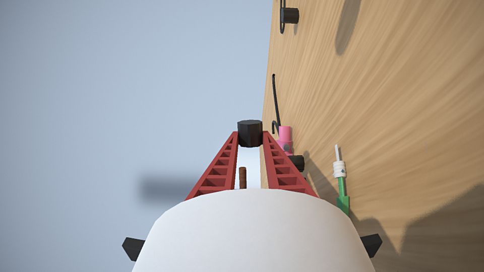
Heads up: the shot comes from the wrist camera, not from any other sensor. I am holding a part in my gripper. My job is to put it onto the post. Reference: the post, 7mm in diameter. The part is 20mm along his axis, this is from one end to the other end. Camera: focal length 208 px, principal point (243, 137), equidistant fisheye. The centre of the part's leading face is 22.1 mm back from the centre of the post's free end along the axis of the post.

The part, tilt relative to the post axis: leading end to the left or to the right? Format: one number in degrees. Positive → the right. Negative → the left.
1

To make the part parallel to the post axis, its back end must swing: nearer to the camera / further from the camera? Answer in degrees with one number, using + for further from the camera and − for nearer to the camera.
-1
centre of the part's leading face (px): (250, 144)
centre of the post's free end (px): (242, 168)
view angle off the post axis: 66 degrees
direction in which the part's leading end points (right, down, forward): [0.05, 0.96, 0.26]
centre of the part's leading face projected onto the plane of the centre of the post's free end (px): (251, 167)
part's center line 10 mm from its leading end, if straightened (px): (250, 133)
